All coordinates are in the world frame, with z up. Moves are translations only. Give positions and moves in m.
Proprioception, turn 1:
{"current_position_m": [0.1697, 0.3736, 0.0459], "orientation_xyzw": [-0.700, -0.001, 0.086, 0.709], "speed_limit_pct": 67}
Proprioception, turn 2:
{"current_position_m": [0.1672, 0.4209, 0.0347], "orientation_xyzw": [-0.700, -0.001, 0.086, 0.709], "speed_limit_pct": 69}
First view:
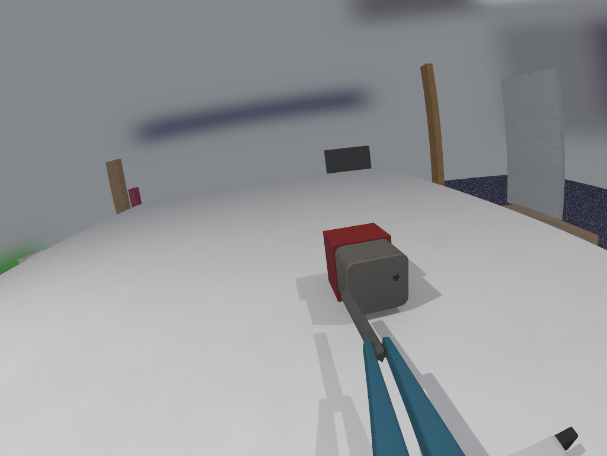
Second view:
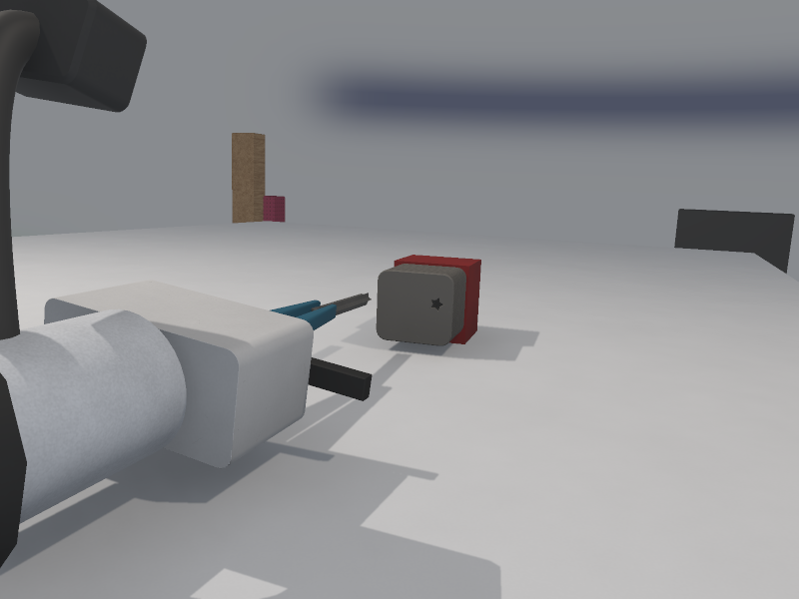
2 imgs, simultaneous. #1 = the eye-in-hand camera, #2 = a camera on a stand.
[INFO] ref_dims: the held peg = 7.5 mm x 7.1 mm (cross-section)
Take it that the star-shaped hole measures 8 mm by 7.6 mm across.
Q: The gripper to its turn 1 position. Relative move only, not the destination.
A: [0.0025, -0.0473, 0.0112]

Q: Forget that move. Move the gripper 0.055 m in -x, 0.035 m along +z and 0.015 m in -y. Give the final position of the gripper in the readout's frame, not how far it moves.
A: [0.1122, 0.4059, 0.0697]

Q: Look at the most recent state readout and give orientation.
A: [-0.700, -0.001, 0.086, 0.709]
